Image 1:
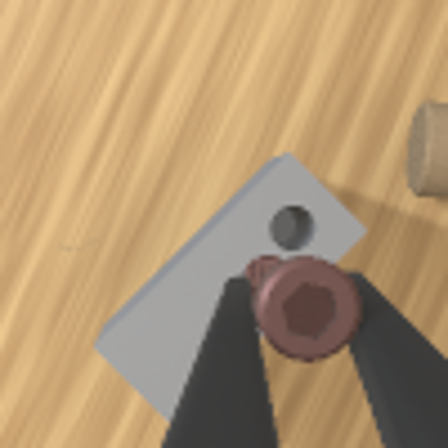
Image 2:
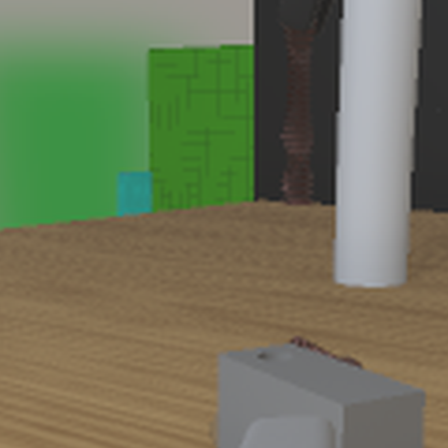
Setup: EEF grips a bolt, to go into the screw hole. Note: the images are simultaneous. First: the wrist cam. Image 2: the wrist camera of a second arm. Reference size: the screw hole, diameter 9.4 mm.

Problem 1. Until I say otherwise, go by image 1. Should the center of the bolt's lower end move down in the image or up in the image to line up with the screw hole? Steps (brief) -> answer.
Tip at x=266, y=277, screw hole at x=292, y=228
Gap along the axis ≈ 39.9 mm
Pushed straight in, it lands at x=248, y=264
Its miss has a component of 34.9 px down in the image
Scale that way ≈ 4.93 px/mm
Offset = 34.9 / 4.93 = 7.1 mm
Answer: up

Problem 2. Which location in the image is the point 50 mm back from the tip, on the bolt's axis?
x=303, y=305

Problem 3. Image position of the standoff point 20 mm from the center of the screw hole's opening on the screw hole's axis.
x=304, y=231

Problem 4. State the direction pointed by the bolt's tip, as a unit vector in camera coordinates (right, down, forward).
[0.10, 0.10, 0.99]

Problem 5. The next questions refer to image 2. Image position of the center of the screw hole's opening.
x=276, y=356

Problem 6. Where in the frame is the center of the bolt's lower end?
x=297, y=203

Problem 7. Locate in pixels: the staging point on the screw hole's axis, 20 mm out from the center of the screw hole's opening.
x=276, y=279

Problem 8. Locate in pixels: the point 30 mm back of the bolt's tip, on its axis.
x=298, y=72

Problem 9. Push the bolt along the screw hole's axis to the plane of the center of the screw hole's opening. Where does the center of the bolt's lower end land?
x=295, y=366
